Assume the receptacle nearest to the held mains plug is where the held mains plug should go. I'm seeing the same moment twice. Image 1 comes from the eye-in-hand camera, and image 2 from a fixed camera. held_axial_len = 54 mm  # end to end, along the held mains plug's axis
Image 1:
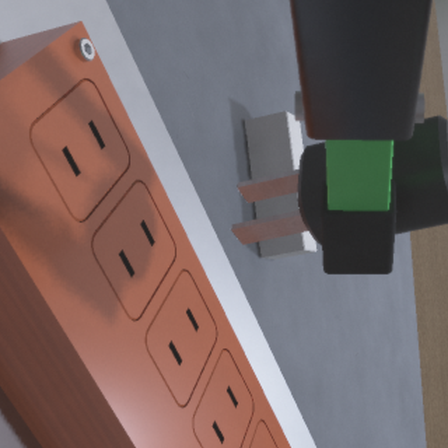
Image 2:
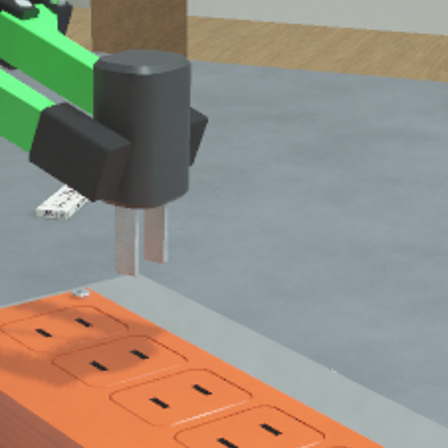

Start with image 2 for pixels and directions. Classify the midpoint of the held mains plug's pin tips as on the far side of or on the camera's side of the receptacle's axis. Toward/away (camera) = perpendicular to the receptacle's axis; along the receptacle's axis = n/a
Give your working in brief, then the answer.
Image 2: tip at (141, 267), receptacle at (119, 360)
Image 1: tip at (238, 213), receptacle at (137, 248)
Let g be the gap along the axis, d the offset away from image 2's camera, and s the offset to the right in image 2
s ≈ 6.2 mm
In image 2 it looks 23.7 mm out along the axis: 0.92 g + 0.4 d = 23.7
In image 1 it looks -3.4 mm across the axis (down is positive): -1.0 d + 0.07 s = -3.4
Solving: g = 24.1 mm, d = 3.8 mm
Final answer: far side

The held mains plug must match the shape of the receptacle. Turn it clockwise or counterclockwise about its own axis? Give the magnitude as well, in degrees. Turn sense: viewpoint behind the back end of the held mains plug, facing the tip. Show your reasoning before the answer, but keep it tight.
Across its tip, its midline runs from (131, 265) to (151, 269)
Matched to the receptacle, that would run from (134, 264) to (148, 270)
So it's rolled about 21° counterclockwise
Final answer: 21 deg clockwise

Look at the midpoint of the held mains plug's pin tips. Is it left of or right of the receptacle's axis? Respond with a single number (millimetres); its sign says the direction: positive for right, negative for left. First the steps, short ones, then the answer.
Tip at (141, 267), receptacle at (119, 360)
Gap along the axis ≈ 24.3 mm
Pushed straight in, it lands at (142, 354)
Its miss has a component of 23.8 px right
Scale that way ≈ 3.83 px/mm
Offset = 23.8 / 3.83 = 6.2 mm
Final answer: 6.2

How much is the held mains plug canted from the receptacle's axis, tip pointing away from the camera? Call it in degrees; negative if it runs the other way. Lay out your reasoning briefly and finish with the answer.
If it were straight, the held mains plug would be seen about 70° from end-on
It's seen about 71° from end-on
Its back end leans 71 - 70 = 1° away from the camera, so its tip points towards the camera
Final answer: -1

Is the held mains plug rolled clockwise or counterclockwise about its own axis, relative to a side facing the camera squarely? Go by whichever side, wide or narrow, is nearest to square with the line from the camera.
clockwise
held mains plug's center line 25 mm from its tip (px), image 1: (336, 192)
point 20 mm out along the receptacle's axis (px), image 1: (213, 233)
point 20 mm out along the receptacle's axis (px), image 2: (117, 288)
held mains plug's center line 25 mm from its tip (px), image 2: (141, 173)
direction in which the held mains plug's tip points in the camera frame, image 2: [-0.04, 0.93, 0.37]
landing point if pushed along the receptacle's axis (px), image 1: (149, 231)
